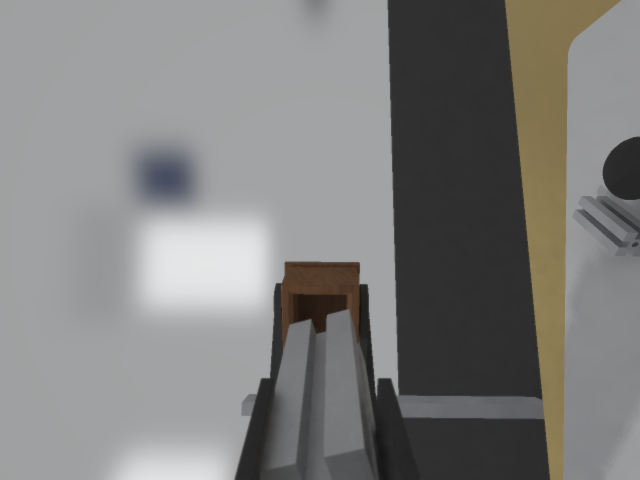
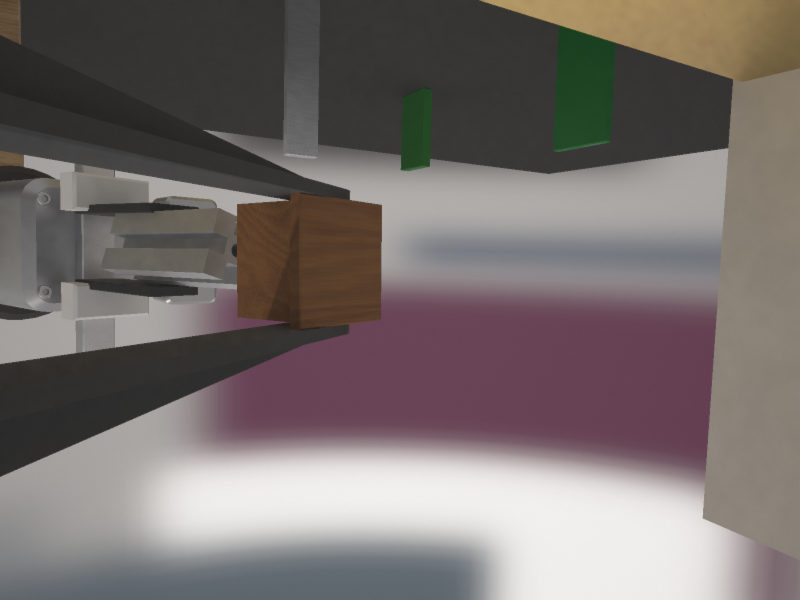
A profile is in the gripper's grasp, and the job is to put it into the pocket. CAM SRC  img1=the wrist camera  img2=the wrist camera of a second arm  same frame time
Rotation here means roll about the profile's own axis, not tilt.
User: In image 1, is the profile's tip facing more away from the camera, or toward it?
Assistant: away
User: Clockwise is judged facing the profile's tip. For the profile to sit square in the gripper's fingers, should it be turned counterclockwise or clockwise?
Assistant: counterclockwise
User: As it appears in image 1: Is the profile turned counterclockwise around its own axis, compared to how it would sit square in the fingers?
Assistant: yes
